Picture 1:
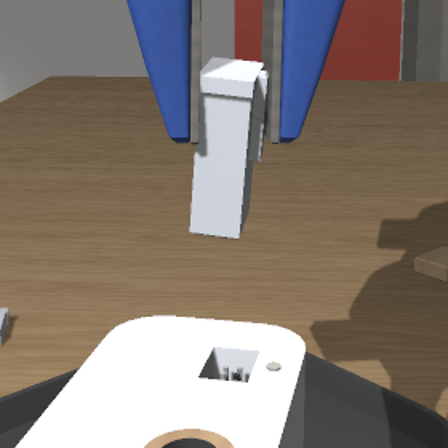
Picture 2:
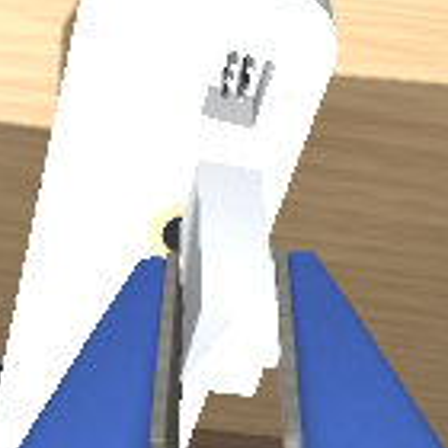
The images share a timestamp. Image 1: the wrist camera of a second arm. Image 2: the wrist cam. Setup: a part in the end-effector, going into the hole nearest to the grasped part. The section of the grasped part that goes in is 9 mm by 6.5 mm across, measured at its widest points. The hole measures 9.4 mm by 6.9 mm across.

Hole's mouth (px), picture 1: (229, 363)
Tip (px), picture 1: (220, 223)
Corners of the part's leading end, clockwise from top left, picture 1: (202, 207), (248, 213), (238, 240), (189, 234)
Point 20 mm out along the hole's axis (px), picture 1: (230, 227)
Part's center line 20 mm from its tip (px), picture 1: (231, 79)
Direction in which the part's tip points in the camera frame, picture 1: [-0.09, 0.95, 0.29]
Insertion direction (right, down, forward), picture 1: [-0.01, 0.98, 0.18]
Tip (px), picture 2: (219, 196)
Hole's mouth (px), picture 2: (237, 89)
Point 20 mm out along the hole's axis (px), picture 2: (234, 180)
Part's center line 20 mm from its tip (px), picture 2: (227, 341)
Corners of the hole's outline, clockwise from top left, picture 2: (220, 47), (276, 62), (253, 130), (198, 115)
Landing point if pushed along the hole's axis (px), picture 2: (224, 99)
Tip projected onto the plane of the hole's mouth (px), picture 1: (220, 368)

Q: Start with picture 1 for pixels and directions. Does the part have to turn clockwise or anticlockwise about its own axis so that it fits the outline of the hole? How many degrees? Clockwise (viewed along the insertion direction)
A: Clockwise, 3°

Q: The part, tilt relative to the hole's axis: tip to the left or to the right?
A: Left

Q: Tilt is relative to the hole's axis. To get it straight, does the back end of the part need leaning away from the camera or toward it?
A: Away from the camera

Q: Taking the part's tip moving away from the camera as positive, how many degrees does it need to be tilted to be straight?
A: -6°

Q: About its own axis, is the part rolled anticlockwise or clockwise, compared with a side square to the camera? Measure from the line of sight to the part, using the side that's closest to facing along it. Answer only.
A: Clockwise

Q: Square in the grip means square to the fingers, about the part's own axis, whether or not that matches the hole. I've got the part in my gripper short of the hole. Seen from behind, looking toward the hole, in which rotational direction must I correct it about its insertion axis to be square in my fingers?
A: Counter-clockwise

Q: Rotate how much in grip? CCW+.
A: +16°
